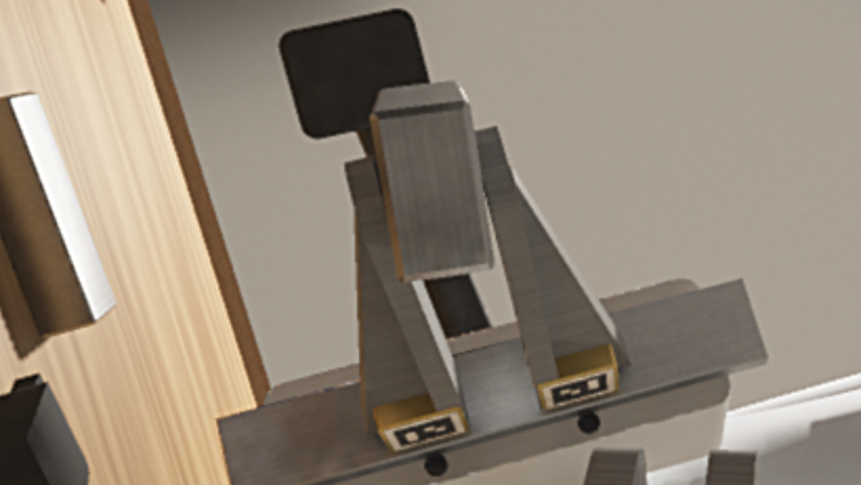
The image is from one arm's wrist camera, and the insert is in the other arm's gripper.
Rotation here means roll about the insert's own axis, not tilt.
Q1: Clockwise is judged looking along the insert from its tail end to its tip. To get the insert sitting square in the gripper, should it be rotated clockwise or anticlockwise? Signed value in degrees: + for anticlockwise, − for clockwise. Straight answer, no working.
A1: -6
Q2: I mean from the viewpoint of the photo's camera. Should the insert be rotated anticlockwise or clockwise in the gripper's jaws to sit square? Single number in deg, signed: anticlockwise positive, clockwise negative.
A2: 6
